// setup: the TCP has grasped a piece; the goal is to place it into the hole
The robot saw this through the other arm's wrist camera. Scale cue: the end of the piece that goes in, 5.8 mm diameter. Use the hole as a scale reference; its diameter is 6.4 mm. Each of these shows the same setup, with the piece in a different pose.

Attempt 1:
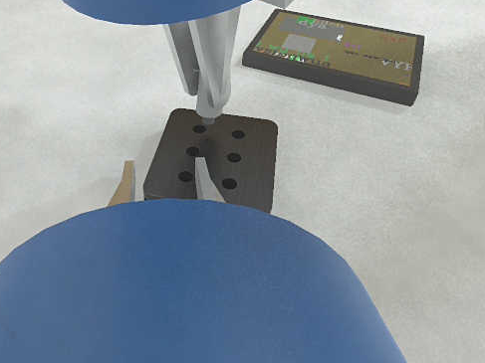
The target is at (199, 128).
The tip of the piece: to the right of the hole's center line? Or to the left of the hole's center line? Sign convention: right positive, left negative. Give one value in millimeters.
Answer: 4.3
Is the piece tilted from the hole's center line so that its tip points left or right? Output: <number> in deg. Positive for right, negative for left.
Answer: 0
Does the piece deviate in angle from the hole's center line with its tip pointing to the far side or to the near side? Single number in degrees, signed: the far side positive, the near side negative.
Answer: -2
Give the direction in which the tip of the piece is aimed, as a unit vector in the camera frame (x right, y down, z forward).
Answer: [0.01, 0.78, 0.63]

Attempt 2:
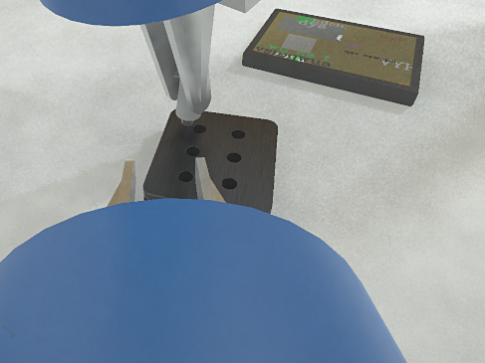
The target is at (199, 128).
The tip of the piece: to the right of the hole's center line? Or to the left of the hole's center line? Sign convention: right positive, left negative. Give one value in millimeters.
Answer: -6.0
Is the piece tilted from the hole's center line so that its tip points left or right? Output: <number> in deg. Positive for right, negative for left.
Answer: -4
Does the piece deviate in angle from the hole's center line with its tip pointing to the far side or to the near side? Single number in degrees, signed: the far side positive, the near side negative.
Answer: 2
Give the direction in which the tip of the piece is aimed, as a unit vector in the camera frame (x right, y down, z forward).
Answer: [-0.04, 0.72, 0.70]

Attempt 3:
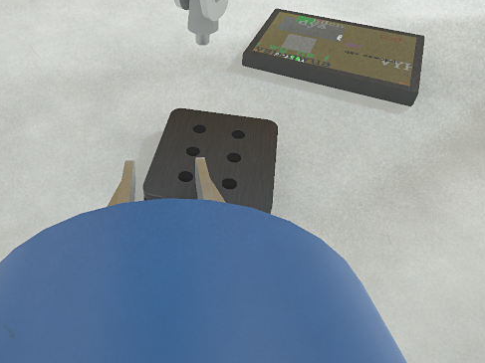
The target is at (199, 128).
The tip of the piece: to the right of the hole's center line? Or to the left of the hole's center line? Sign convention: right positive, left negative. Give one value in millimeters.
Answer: 0.0
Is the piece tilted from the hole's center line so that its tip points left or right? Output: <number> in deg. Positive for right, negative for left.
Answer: 0
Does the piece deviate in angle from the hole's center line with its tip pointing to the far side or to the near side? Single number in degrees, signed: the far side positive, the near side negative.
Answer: 0
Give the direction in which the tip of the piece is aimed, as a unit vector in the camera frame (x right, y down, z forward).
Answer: [0.02, 0.75, 0.66]

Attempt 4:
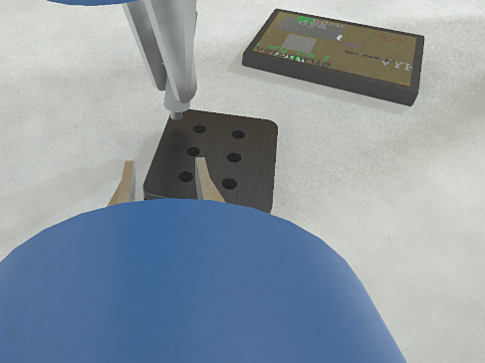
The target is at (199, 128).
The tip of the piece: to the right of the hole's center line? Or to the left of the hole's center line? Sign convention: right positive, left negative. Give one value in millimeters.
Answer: -11.5
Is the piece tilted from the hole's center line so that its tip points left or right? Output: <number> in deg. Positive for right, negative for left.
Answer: -3
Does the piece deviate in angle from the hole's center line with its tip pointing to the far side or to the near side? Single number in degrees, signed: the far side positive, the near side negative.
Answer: -6
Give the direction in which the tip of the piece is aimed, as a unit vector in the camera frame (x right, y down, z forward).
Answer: [-0.04, 0.82, 0.58]

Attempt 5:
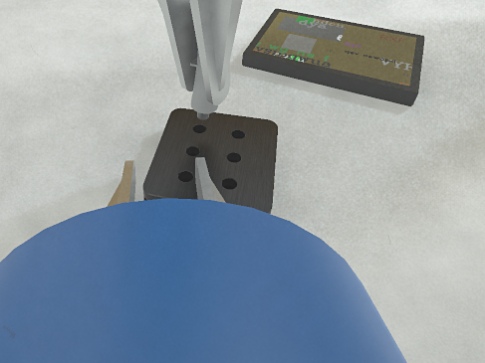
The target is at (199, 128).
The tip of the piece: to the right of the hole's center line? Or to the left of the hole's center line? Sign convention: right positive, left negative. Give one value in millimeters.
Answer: 1.4
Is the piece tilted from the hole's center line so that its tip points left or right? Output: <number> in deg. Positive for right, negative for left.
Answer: -4
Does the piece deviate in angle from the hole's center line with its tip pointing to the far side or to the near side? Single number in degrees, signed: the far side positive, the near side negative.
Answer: 0
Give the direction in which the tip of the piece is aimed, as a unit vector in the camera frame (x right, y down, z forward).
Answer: [-0.04, 0.74, 0.67]

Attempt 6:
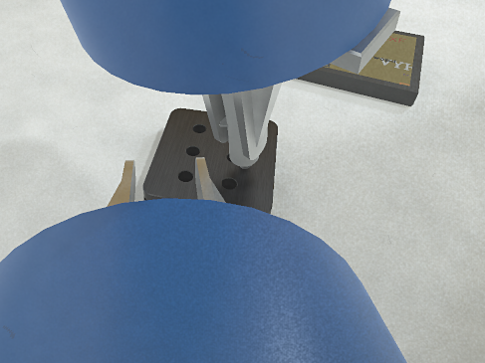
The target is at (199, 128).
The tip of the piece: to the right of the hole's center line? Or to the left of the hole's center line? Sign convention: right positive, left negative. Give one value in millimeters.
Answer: 22.5
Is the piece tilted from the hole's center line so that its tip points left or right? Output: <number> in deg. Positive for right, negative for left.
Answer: 9
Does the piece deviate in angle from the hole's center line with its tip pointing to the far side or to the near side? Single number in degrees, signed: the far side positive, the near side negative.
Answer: 9
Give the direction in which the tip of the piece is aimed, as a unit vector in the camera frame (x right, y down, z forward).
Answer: [0.20, 0.64, 0.74]

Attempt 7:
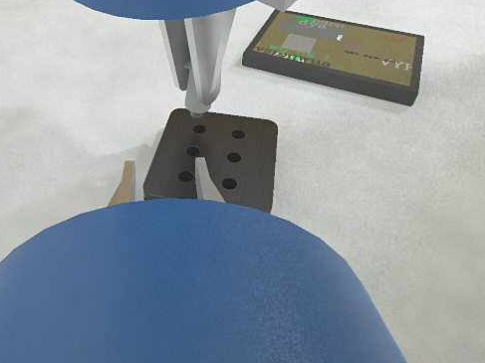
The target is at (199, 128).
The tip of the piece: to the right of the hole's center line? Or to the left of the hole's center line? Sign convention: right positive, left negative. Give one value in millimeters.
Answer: -1.6
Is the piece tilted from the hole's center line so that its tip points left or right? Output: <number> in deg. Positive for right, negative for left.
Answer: -4
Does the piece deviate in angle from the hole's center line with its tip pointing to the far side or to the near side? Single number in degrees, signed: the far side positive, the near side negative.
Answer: 4
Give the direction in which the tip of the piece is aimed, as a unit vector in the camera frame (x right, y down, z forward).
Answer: [-0.04, 0.70, 0.71]
